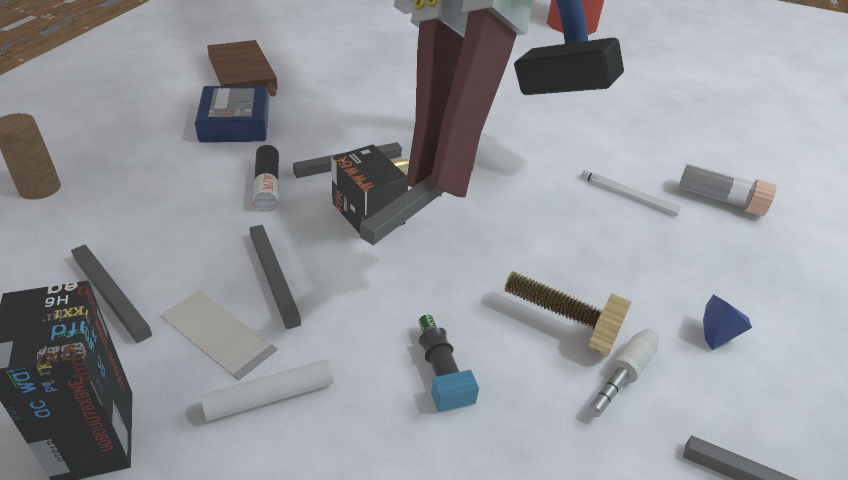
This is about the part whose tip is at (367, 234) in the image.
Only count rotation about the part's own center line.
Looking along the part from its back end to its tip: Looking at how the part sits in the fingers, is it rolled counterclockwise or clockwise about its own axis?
counterclockwise

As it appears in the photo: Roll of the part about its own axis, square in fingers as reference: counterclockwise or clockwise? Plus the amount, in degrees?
clockwise, 26°
